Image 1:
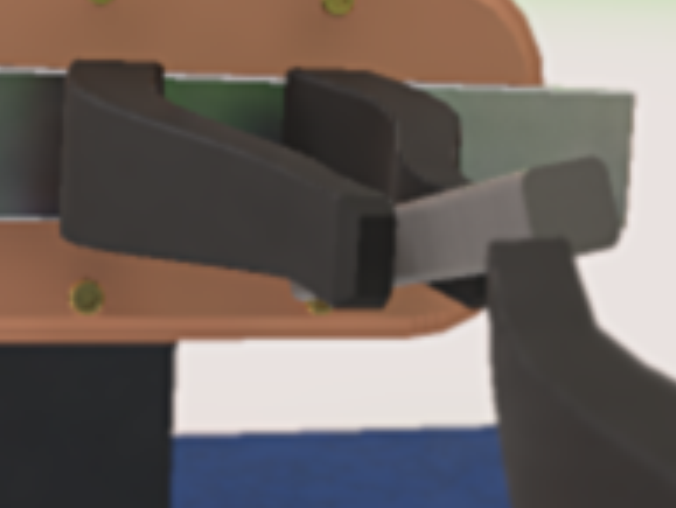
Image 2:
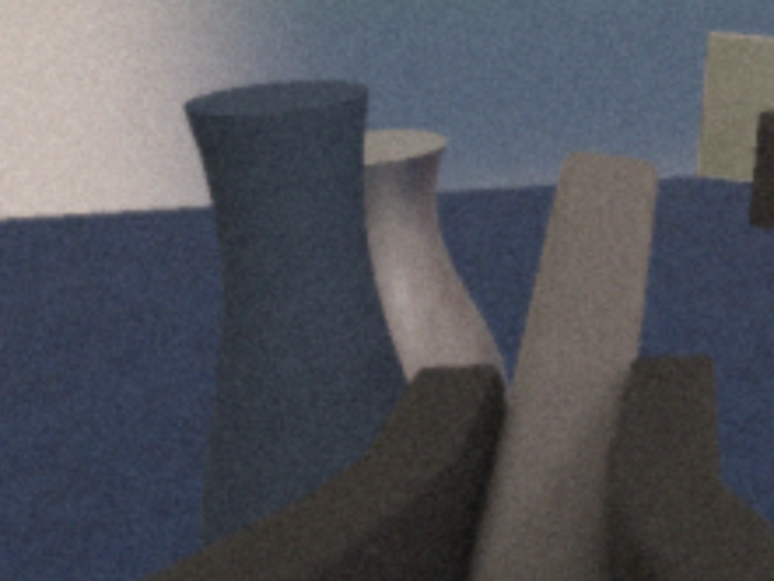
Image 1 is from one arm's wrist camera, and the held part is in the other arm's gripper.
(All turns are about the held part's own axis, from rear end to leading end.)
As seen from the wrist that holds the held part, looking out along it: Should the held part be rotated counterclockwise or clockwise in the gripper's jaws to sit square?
Counterclockwise
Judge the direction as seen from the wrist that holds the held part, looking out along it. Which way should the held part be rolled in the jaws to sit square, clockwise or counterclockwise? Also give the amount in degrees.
Counterclockwise, 12.0°
